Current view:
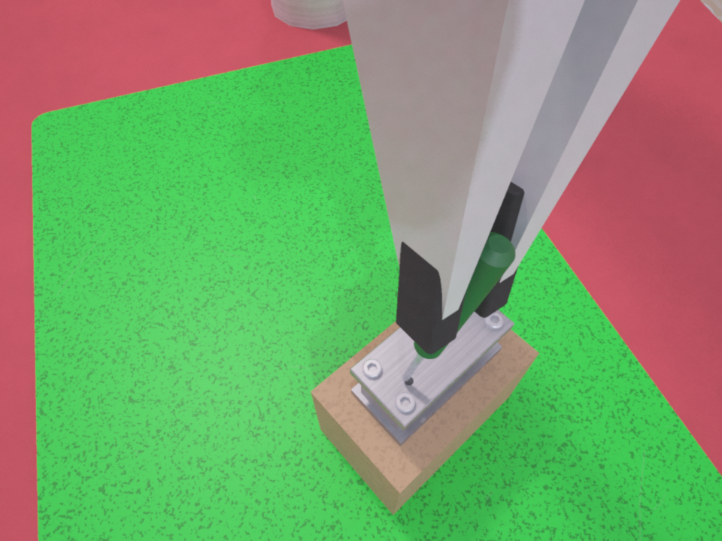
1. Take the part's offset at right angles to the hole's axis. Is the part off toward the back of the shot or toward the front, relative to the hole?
Toward the front
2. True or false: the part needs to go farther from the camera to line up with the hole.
True
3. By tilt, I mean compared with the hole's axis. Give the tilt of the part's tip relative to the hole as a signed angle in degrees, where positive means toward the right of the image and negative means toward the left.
-10°
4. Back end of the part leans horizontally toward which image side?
Right
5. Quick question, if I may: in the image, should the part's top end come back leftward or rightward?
It should come back 10° leftward.
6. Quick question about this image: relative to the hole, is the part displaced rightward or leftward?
It's displaced leftward.
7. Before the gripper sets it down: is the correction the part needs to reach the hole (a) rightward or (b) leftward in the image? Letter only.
a
